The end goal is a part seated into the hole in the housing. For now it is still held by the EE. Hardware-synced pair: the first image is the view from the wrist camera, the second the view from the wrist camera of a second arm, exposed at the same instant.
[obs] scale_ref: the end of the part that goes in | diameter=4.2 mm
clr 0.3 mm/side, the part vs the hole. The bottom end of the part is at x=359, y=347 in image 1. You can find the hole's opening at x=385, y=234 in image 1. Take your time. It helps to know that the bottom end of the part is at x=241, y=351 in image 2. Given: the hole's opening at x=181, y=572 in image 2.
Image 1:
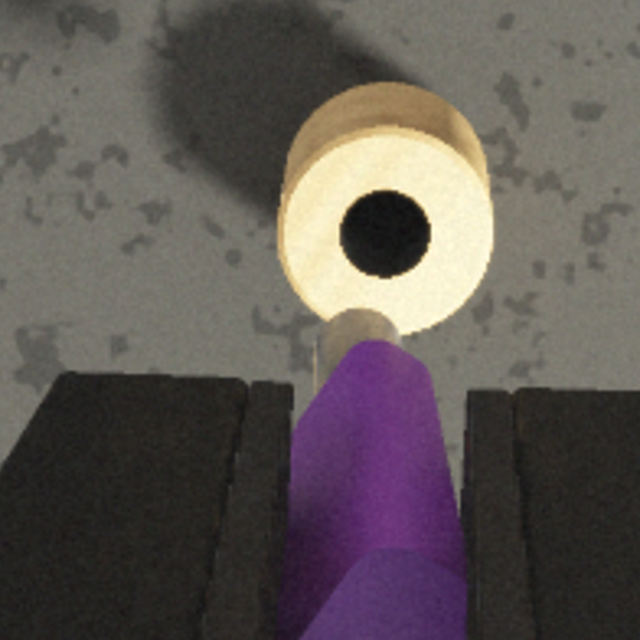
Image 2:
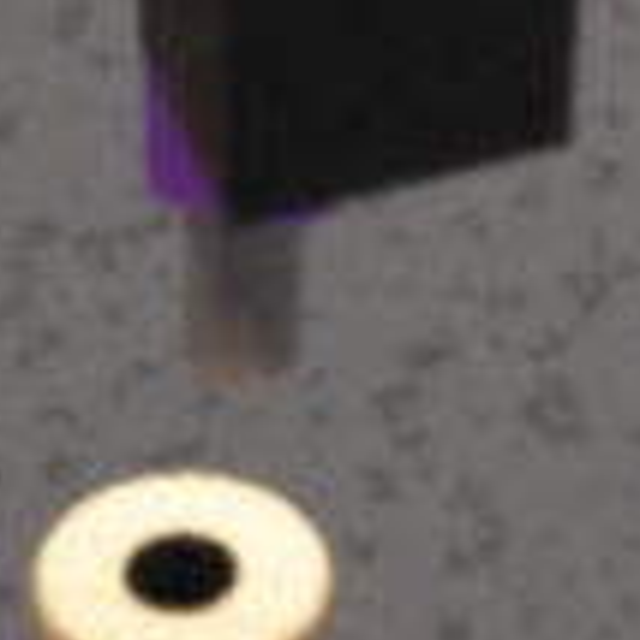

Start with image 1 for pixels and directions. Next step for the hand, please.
Tilt the part's tail end 2.0° to the left, pivoting on its tip. Move the part 0.11 cm to the right and 0.21 cm toward the viewer. Then guide it straight in.
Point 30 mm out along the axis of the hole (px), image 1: x=380, y=440
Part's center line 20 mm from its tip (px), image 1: x=367, y=523
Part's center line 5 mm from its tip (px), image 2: x=243, y=246
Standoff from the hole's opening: 1.21 cm
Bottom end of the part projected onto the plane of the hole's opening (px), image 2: x=241, y=577
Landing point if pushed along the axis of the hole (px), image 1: x=362, y=272
